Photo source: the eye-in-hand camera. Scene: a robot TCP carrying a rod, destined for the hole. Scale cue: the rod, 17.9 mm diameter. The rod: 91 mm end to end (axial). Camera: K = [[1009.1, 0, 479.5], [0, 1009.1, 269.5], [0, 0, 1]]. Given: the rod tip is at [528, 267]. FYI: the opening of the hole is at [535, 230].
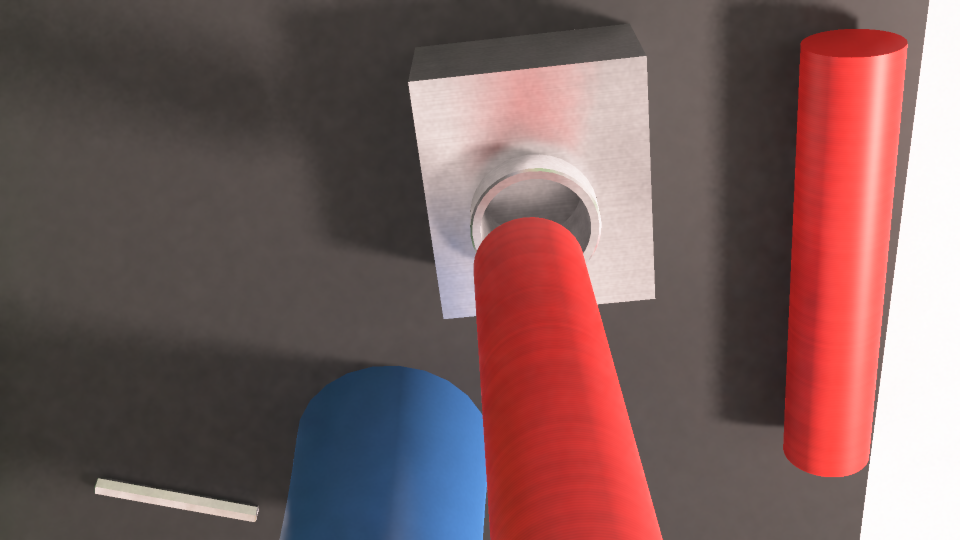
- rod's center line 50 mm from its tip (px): [562, 465]
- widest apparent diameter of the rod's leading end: 111 px
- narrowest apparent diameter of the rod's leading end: 97 px
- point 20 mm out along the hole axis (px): [542, 285]
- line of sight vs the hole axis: 26°
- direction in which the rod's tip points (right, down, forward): [-0.04, -0.47, 0.88]
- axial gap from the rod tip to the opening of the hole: 14.8 mm
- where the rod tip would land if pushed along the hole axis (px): [525, 228]
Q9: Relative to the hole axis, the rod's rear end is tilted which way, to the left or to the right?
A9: right
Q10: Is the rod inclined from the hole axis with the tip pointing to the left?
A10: yes
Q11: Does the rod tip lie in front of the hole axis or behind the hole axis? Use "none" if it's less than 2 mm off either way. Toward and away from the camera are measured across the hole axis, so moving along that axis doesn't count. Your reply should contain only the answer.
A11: none
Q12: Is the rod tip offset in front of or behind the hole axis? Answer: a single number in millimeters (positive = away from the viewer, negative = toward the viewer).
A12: -0.6
